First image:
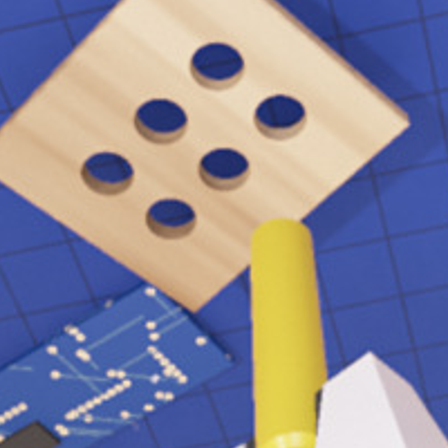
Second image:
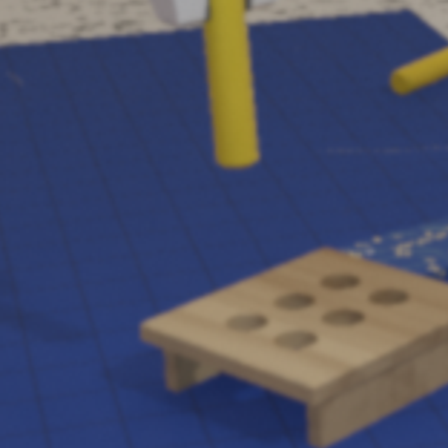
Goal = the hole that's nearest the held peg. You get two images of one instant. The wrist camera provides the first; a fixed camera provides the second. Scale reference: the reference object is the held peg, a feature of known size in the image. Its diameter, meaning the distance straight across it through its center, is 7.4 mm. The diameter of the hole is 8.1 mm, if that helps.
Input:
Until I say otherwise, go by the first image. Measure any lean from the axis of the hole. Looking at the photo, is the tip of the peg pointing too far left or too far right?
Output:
It's pointing too far left.

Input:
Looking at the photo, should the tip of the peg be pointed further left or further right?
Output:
It should be pointed further right.

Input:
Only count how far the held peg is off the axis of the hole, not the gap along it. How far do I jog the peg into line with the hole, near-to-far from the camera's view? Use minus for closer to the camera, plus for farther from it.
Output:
+1.2 mm

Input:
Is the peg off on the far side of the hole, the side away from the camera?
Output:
No

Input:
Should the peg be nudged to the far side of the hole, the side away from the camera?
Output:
Yes

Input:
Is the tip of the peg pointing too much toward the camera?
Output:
Yes
